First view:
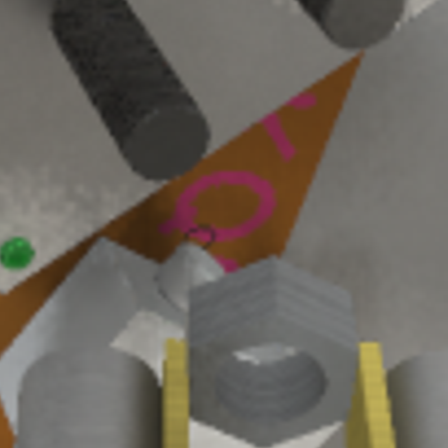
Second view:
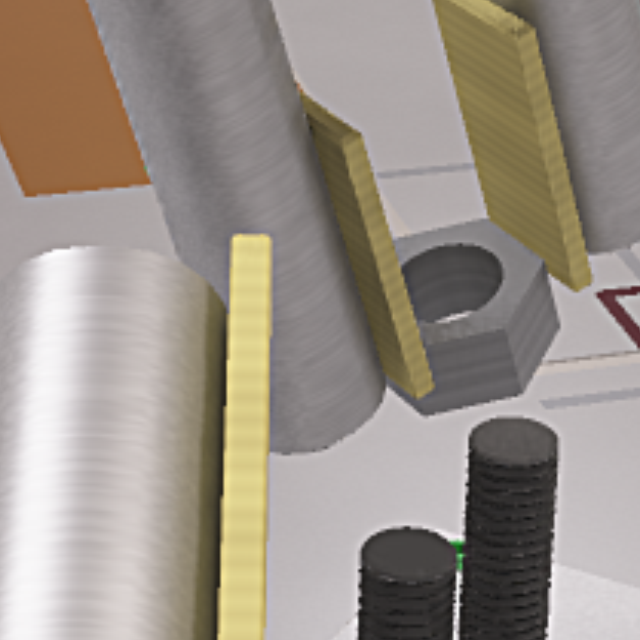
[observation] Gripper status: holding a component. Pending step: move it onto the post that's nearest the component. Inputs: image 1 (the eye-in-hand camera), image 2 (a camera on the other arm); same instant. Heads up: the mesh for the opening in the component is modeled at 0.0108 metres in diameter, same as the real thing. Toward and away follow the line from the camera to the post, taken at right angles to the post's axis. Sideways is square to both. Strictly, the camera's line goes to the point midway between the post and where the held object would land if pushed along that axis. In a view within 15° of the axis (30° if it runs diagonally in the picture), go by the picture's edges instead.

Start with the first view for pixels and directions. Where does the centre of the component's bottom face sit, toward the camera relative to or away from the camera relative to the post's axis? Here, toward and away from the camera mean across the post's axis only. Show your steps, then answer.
The first view: leading end at [265, 323], post at [169, 145]
The second view: leading end at [464, 350], post at [409, 551]
Let g be the gap along the axis, d the offset away from the first view's camera, and s the offset to the right in the first view
s ≈ -1.3 mm
In the first view it looks 20.0 mm out along the axis: 0.64 g + 0.77 d = 20.0
In the second view it looks 18.7 mm out along the axis: 0.84 g - 0.25 d + 0.48 s = 18.7
Solving: g = 24.6 mm, d = 5.5 mm
Answer: away
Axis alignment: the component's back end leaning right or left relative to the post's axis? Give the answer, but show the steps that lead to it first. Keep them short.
Leading end at [265, 323]
10 mm back along its center line: [271, 396]
If it were straight, that would be at [306, 389]
The difference has a component of 33.5 px left
At about 10.54 px/mm, that's 33.5 / 10.54 = 3.2 mm
Its back end leans asin(3.2 / 10) = 19° that way, so its leading end points right
Answer: left
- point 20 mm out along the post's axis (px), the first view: [238, 255]
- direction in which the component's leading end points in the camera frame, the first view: [-0.01, -0.68, 0.73]
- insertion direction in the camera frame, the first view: [-0.35, -0.61, 0.71]
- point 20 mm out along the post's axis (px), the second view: [416, 372]
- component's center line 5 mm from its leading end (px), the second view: [453, 311]
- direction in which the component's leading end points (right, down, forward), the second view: [0.22, 0.77, 0.60]
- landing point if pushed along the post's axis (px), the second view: [453, 574]
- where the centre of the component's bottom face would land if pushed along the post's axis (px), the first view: [180, 185]
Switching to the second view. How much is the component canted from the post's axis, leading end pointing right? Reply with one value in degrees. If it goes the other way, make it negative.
14
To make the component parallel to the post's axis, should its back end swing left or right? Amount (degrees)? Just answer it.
right, 14°
